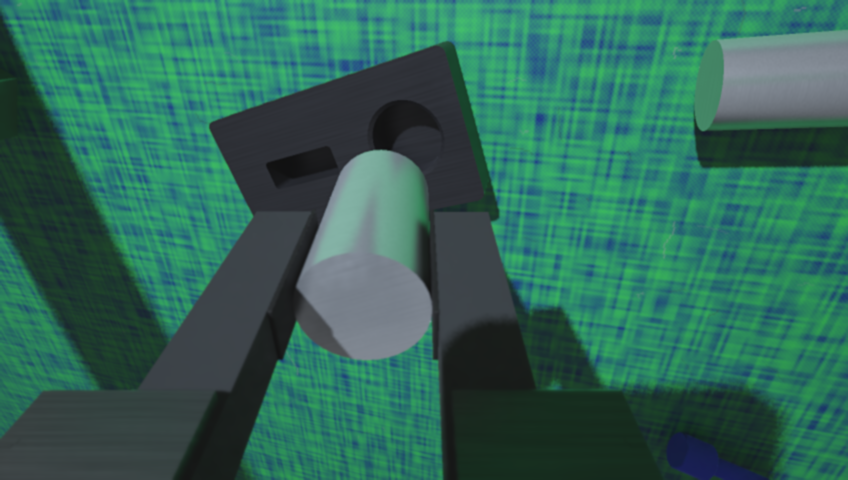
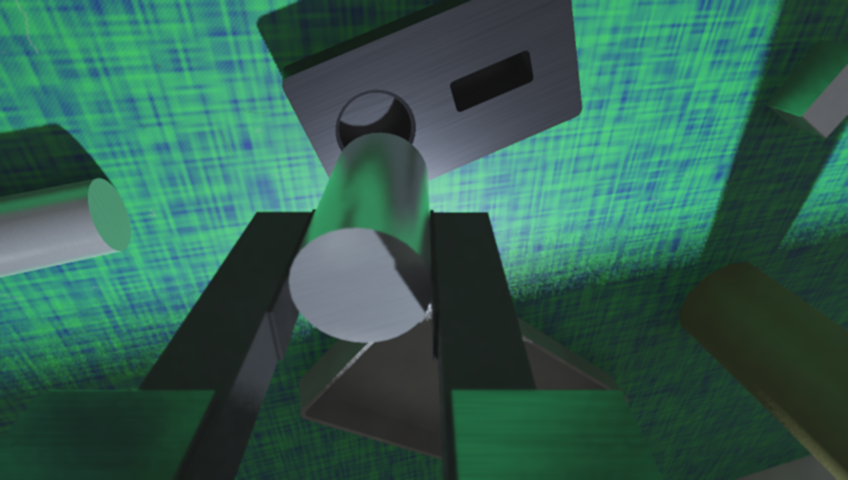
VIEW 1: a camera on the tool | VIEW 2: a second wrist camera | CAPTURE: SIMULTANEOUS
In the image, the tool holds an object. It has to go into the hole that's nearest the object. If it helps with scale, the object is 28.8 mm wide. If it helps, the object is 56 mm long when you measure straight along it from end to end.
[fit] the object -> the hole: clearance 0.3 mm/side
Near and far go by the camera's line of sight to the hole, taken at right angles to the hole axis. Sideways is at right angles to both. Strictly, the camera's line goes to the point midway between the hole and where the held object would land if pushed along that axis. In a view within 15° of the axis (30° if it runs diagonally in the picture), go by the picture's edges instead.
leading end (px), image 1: (382, 194)
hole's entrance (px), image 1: (405, 141)
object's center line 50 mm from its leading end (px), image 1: (365, 293)
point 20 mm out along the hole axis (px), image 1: (389, 156)
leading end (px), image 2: (381, 178)
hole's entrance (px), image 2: (376, 131)
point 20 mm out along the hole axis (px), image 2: (386, 150)
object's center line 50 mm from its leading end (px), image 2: (364, 273)
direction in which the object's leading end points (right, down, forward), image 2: [-0.01, -0.52, 0.85]
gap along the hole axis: 48.1 mm
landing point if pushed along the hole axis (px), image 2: (358, 126)
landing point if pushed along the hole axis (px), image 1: (421, 149)
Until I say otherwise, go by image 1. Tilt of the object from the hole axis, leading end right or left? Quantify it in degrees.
left, 15°
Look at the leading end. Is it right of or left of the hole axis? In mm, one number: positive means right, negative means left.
6.9
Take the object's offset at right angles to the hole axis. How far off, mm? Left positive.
-6.9 mm
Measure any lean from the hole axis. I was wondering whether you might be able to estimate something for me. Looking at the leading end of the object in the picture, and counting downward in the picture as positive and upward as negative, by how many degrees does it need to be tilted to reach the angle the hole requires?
+3°
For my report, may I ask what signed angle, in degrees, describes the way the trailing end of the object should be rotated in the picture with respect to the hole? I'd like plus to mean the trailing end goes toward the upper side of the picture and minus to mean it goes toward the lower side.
+3°
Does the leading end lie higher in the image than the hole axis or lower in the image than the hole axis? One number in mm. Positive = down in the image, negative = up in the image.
2.7
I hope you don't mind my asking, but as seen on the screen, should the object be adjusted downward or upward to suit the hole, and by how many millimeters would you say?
Upward, 2.7 mm
